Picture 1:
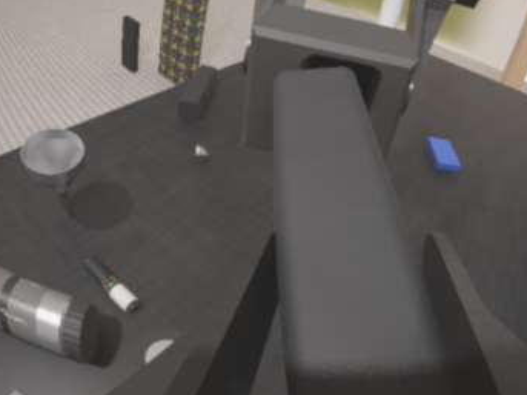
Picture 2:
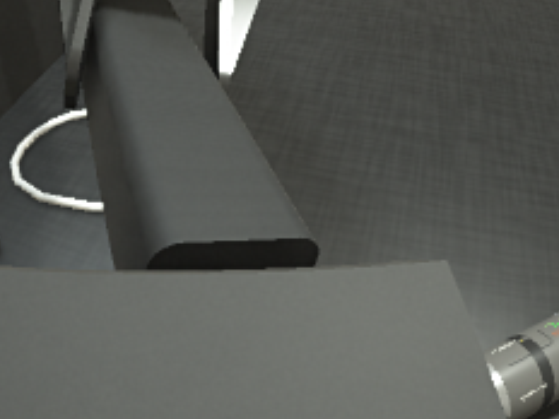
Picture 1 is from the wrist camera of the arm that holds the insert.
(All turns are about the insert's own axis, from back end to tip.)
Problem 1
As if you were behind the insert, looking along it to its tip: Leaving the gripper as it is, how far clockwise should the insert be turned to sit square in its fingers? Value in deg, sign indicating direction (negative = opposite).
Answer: -1
